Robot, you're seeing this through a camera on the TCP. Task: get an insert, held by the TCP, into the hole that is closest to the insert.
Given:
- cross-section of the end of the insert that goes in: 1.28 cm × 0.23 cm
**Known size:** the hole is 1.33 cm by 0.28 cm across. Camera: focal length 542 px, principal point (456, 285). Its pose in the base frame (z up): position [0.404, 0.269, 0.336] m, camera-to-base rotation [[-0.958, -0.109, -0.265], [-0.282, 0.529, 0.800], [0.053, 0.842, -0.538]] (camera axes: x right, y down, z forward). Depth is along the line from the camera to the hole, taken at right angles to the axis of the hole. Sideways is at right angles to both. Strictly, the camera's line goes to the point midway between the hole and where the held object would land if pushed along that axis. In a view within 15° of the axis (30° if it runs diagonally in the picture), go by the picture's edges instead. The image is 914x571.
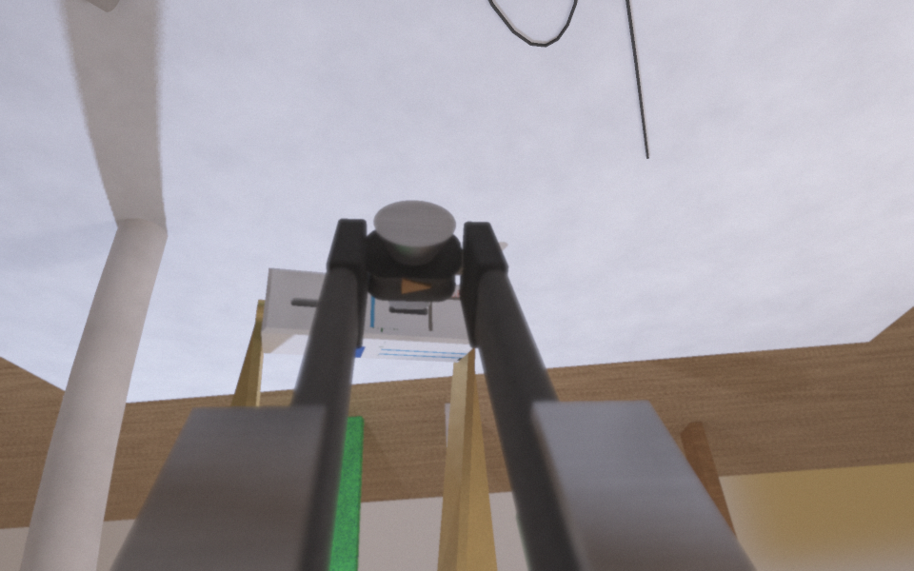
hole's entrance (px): (408, 310)
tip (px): (409, 306)
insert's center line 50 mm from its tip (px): (415, 224)
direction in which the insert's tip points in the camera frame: [-0.11, 0.41, 0.90]
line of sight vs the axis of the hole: 24 deg
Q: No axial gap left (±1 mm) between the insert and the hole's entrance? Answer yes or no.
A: no
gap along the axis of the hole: 7.9 mm
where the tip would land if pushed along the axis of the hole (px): (404, 315)
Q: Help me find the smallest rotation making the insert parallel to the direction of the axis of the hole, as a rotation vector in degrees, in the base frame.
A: [0, -2, -10]
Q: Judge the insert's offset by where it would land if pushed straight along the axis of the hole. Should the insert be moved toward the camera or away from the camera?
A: away from the camera
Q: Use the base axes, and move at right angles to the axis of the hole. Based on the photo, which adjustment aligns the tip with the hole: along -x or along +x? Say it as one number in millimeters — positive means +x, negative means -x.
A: -1.4
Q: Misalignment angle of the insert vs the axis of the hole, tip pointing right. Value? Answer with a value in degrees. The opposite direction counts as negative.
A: 10
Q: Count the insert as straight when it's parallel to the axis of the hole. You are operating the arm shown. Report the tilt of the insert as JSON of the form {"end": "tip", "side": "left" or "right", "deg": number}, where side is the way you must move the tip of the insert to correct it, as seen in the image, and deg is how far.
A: {"end": "tip", "side": "left", "deg": 10}
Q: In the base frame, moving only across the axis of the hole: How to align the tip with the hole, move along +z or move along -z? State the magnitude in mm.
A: -z, 1.9 mm
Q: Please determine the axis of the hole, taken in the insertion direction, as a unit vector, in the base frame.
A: [0.00, 0.99, -0.15]
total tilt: 11 deg
